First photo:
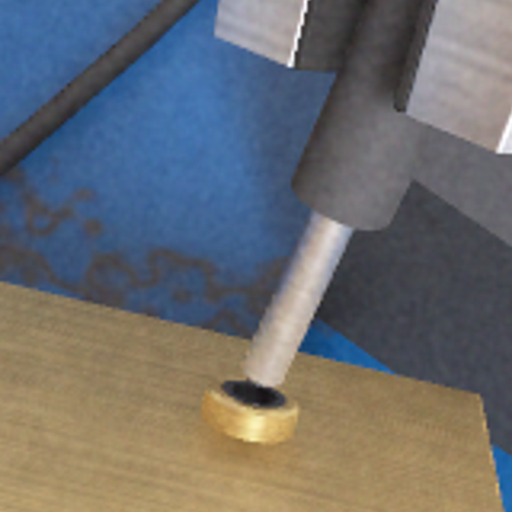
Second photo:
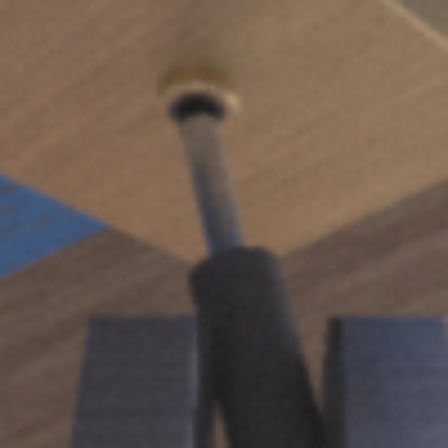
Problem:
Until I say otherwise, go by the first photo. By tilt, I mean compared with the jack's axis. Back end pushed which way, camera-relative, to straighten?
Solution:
Away from the camera.

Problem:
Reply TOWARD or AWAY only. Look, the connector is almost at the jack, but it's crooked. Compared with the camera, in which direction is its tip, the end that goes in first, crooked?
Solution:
AWAY

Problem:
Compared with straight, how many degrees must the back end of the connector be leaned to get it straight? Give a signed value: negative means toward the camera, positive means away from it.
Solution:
+10°

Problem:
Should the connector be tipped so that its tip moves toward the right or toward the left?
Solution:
Its tip should move toward the right.

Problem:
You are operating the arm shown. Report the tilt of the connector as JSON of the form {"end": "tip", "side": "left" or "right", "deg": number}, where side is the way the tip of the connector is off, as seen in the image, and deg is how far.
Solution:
{"end": "tip", "side": "left", "deg": 9}
